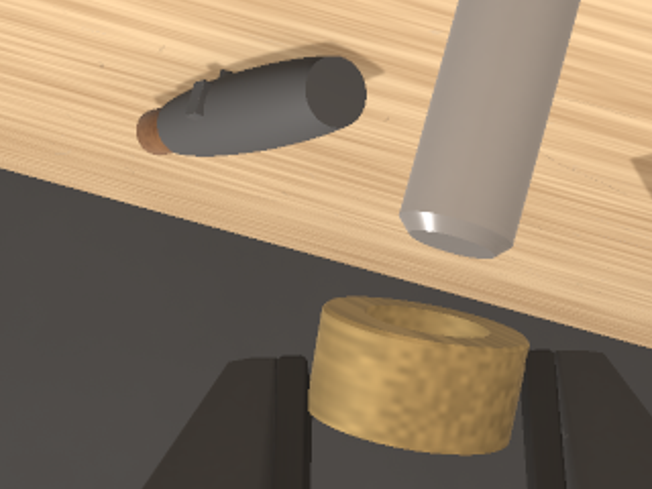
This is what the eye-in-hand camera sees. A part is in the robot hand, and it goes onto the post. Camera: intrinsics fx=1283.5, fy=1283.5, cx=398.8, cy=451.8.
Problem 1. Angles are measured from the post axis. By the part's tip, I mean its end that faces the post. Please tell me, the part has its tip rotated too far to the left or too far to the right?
Too far to the left.

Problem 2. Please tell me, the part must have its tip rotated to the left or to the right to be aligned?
To the right.

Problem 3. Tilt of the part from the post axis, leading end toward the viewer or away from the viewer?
toward

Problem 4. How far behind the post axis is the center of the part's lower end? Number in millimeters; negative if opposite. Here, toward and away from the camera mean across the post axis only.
-3.7
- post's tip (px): [451, 244]
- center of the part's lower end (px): [427, 320]
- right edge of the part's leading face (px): [530, 340]
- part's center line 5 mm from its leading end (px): [415, 383]
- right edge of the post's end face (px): [494, 256]
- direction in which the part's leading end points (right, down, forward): [0.18, -0.94, -0.28]
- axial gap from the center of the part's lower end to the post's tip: 6.8 mm
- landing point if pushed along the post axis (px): [450, 235]
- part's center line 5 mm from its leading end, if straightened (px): [409, 383]
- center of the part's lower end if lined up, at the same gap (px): [428, 327]
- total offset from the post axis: 3.7 mm
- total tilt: 18°
